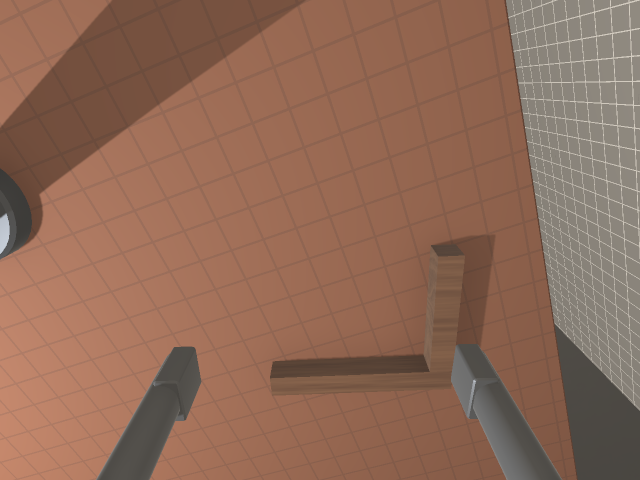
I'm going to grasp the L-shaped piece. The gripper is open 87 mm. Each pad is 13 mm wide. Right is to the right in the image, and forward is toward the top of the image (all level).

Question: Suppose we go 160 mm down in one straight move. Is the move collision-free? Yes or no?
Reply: Yes
